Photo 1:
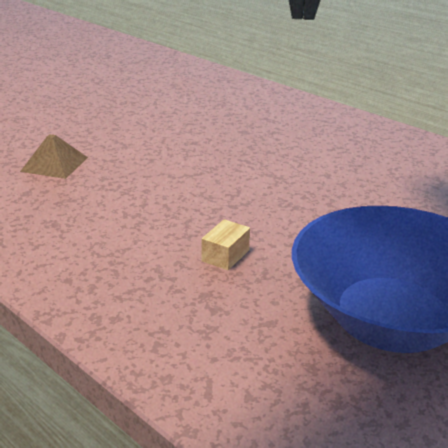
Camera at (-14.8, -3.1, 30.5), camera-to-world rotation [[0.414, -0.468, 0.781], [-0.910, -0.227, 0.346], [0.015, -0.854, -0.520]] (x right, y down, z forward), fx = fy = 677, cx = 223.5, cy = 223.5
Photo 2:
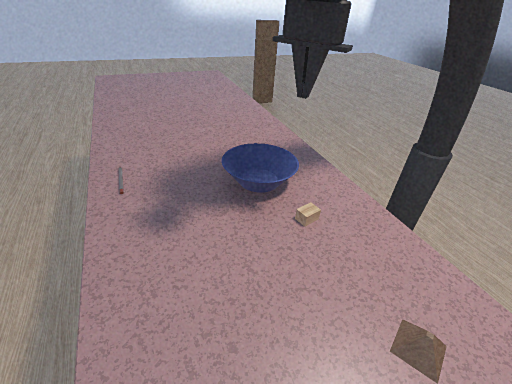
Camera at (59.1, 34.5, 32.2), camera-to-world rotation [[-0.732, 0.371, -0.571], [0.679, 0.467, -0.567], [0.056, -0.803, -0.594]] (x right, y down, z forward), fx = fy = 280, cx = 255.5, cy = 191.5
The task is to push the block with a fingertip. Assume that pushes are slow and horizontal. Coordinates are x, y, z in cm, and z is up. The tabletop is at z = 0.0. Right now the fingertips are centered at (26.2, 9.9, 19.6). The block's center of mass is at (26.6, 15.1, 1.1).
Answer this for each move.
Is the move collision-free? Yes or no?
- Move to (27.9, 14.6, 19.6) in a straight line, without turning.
Yes
